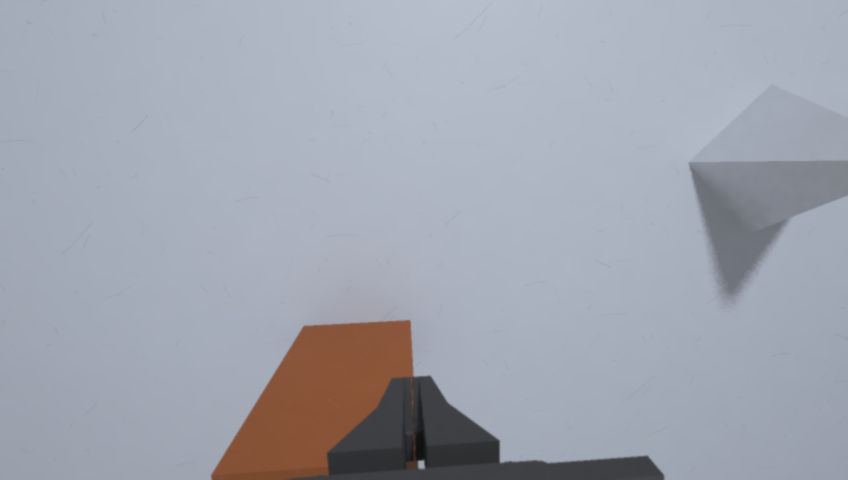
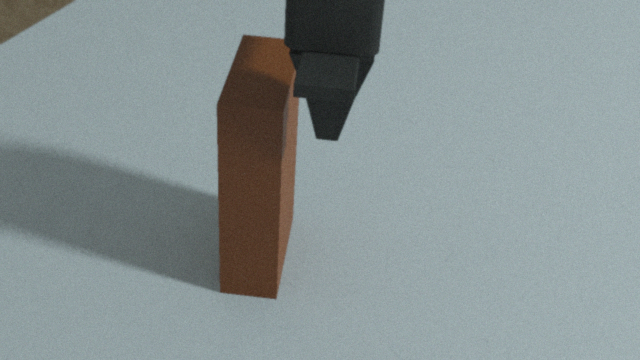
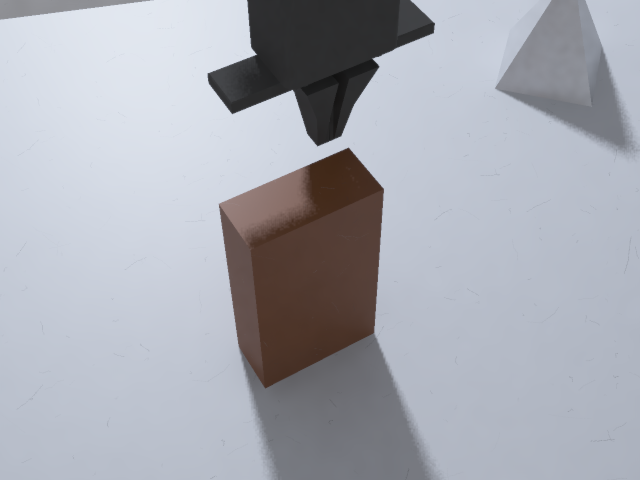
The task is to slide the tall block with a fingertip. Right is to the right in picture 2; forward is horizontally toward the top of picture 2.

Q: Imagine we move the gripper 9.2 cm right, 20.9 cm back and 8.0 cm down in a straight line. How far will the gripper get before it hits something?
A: All the way
